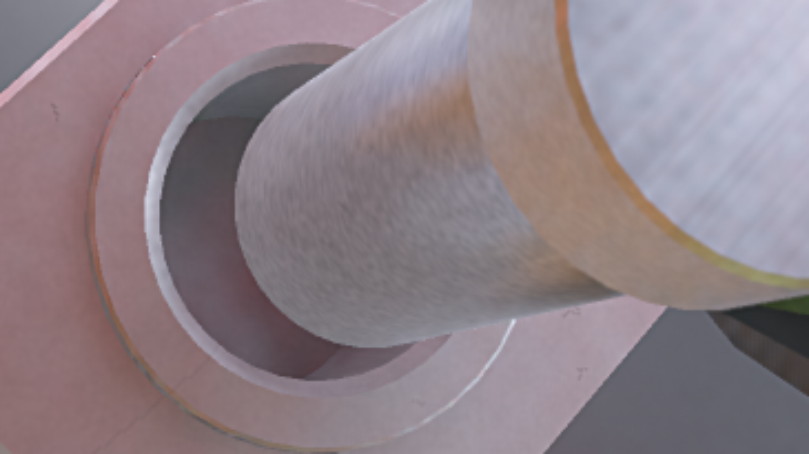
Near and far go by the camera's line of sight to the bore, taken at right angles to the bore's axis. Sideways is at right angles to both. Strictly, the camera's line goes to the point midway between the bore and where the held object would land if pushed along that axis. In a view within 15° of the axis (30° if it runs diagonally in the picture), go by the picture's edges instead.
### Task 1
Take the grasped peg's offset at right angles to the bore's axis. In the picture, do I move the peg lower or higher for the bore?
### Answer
Move it higher in the picture.
